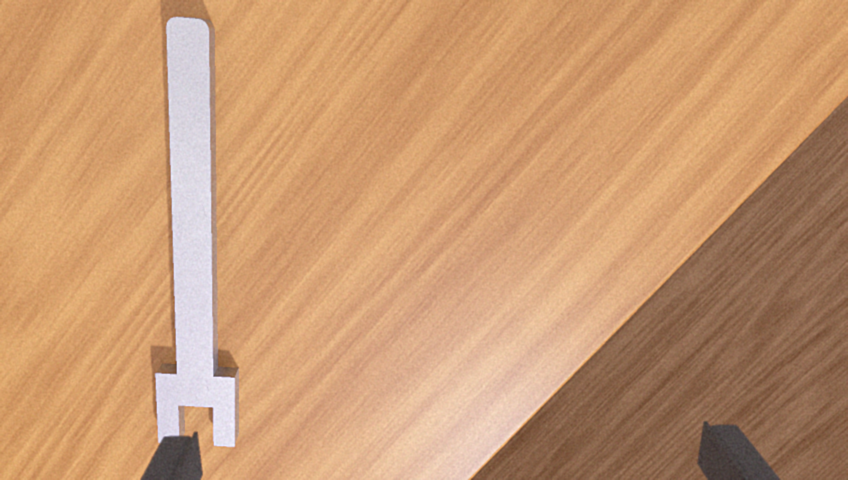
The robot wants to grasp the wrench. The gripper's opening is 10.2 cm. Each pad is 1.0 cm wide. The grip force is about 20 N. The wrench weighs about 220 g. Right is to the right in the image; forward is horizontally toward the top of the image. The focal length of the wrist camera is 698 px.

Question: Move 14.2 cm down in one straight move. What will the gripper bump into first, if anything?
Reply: Nothing

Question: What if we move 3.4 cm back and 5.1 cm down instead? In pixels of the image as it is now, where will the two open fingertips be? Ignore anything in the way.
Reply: (260, 445) and (614, 438)

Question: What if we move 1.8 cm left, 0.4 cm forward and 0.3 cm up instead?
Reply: (102, 445) and (620, 434)

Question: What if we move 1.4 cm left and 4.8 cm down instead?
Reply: (195, 343) and (576, 337)

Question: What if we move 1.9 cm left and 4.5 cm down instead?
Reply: (173, 348) and (559, 342)

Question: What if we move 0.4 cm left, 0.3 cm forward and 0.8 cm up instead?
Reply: (165, 463) and (696, 452)

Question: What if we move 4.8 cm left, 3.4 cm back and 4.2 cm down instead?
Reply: (75, 470) and (450, 462)
